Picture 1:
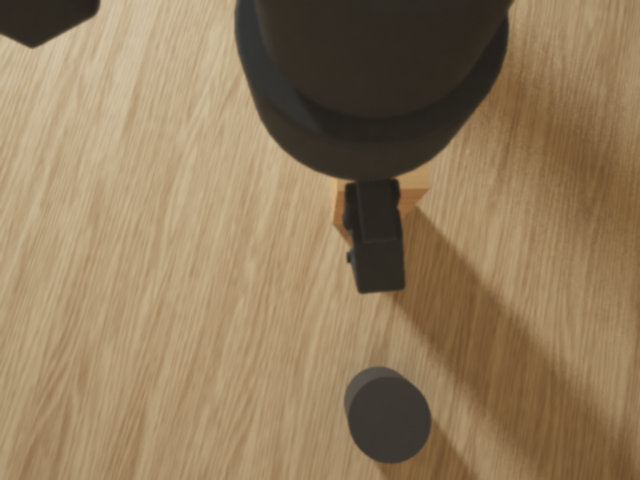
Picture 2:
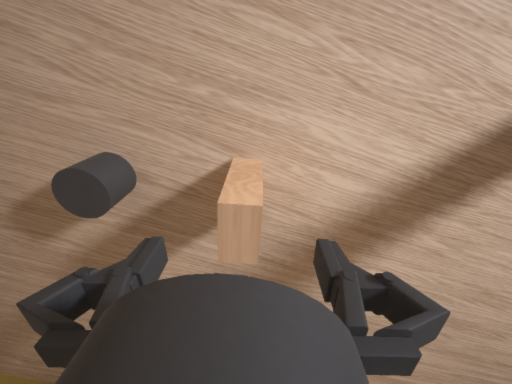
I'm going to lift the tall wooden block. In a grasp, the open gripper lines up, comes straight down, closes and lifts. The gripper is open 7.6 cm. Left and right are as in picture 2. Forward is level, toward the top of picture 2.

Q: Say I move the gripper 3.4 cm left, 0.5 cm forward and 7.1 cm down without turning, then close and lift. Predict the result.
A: A finger hits the tall wooden block on the way in.

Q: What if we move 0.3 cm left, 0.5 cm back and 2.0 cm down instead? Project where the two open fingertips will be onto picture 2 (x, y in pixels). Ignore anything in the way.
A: [175, 234] and [302, 235]

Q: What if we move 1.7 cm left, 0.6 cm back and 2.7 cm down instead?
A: [157, 227] and [277, 229]

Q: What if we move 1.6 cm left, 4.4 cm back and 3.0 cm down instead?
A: [170, 268] and [276, 270]

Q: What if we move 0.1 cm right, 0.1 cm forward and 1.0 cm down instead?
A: [175, 235] and [313, 237]
